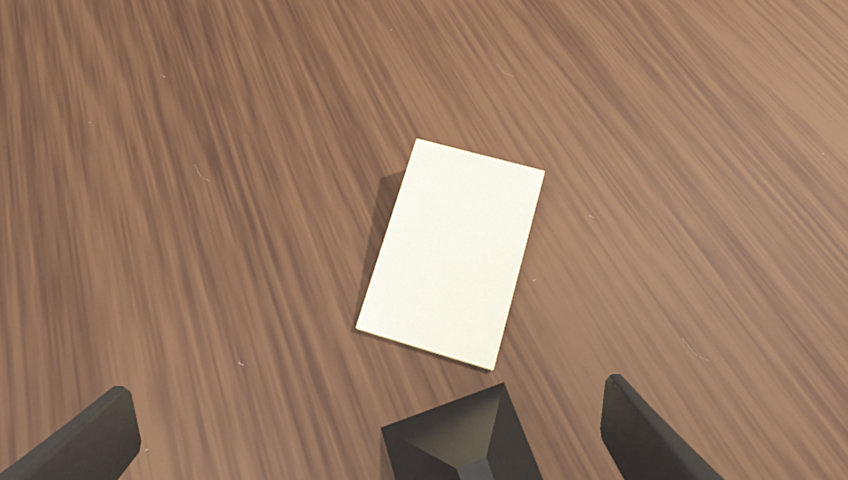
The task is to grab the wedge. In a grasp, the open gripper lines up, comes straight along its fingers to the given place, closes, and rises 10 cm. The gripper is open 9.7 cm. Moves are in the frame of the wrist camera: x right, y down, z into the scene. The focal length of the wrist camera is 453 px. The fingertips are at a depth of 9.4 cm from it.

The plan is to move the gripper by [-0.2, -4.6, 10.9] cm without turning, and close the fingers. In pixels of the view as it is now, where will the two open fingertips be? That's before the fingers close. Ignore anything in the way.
[286, 219] and [502, 215]

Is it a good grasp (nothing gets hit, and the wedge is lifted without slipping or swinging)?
No
